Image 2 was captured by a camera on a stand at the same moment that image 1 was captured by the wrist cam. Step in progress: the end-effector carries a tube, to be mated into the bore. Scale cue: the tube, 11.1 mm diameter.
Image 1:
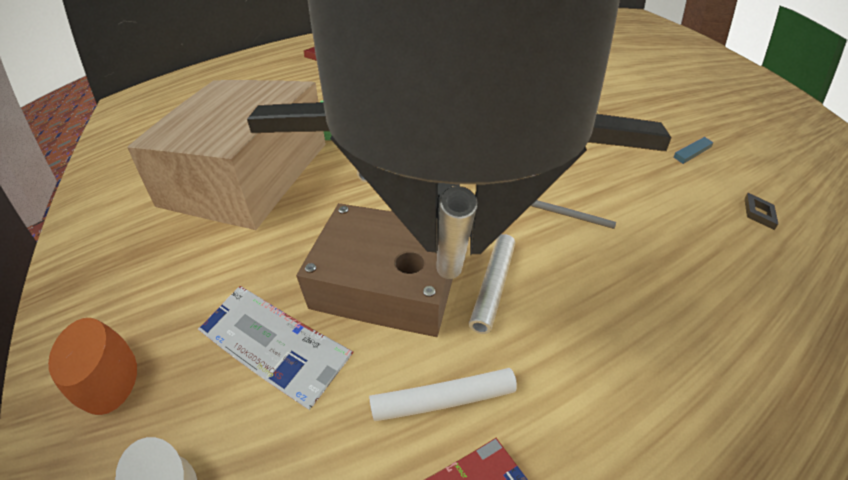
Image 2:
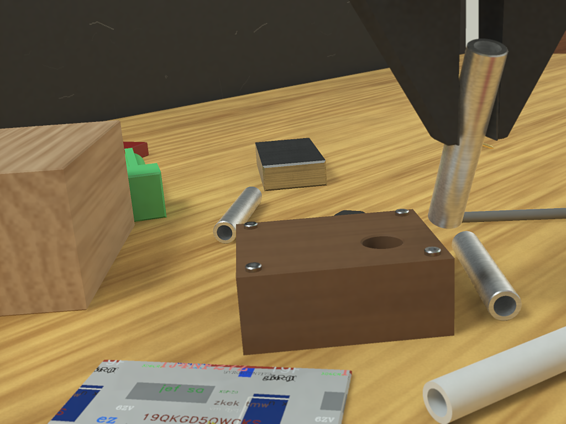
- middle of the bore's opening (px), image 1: (409, 262)
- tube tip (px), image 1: (449, 266)
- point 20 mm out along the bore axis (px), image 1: (408, 230)
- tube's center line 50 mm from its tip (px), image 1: (456, 215)
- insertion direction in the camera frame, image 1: [0.01, 0.71, 0.70]
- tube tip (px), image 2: (444, 217)
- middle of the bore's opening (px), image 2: (382, 241)
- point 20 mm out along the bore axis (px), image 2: (380, 183)
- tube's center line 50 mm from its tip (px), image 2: (479, 79)
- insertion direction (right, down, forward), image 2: [0.07, 0.95, 0.30]
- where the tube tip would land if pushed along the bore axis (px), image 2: (444, 242)
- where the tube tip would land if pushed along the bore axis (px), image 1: (448, 279)

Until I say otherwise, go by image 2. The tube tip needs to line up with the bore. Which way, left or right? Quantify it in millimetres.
left, 20.4 mm

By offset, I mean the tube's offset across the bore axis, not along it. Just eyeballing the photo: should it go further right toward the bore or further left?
It should go further left.

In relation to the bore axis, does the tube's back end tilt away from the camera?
no

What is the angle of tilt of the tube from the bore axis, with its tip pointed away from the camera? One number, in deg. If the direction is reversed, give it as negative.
20

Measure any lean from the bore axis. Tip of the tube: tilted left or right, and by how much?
Left by 10°

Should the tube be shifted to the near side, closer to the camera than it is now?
No

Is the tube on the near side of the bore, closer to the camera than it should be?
Yes

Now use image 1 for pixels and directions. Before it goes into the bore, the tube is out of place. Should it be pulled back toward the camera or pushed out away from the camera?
Pushed out

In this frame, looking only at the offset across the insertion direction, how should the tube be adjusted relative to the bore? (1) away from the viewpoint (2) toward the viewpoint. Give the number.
1
